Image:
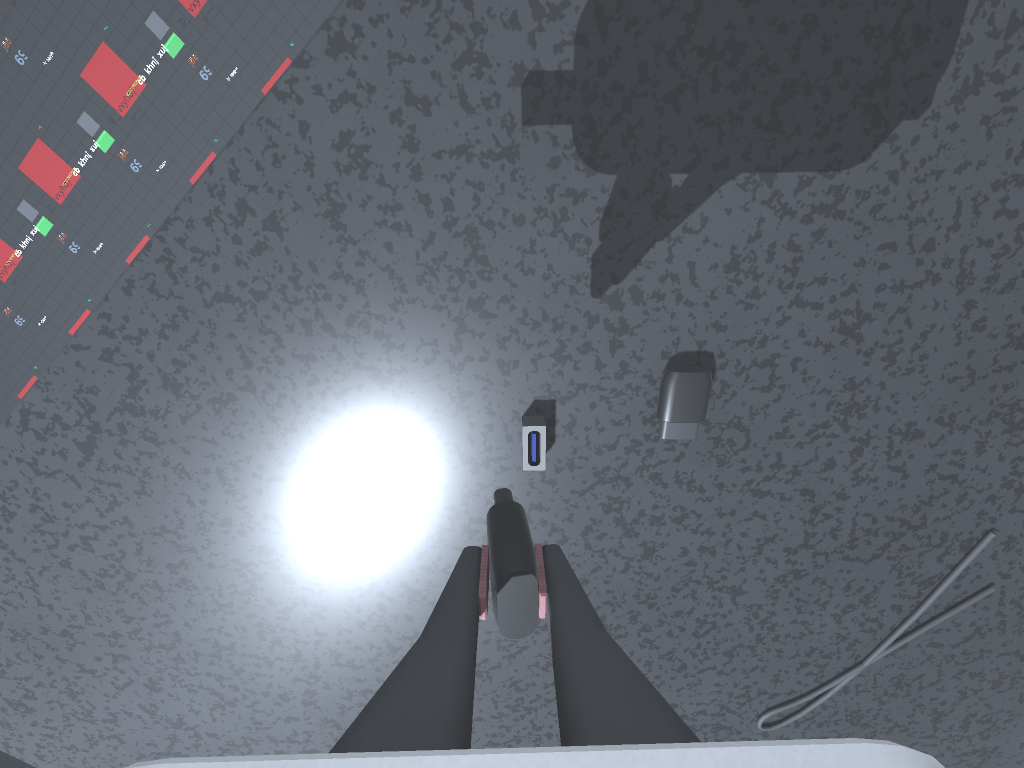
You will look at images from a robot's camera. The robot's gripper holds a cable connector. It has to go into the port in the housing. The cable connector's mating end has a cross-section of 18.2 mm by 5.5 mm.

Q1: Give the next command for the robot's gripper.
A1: Swing the cable connector's rear end 6° to the left, pivoting on its tip. Shift the cable connector 13.1 mm to the right and 16.4 mm away from the viewer. Then push it straight in.

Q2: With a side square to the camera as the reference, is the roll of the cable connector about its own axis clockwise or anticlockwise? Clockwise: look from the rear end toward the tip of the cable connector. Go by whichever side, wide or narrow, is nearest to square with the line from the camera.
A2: Clockwise
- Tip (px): (503, 514)
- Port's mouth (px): (534, 448)
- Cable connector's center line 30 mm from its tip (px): (515, 590)
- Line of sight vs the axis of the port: 28°
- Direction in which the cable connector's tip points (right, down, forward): [-0.12, -0.33, 0.94]
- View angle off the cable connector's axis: 36°
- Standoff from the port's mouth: 70.5 mm
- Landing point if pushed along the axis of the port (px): (504, 419)
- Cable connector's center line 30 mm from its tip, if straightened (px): (502, 593)
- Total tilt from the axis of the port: 6°
